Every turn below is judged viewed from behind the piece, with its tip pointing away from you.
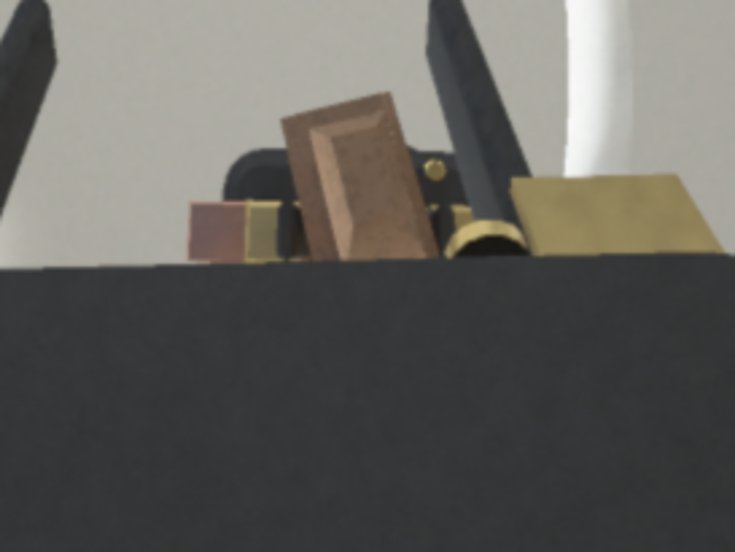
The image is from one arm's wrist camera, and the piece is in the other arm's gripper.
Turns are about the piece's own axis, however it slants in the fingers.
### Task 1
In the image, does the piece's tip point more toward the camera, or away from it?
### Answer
Toward

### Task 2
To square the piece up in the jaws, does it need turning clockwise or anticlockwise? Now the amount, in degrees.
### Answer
15 degrees anticlockwise

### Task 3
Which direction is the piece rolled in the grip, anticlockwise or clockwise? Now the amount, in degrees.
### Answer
15 degrees clockwise
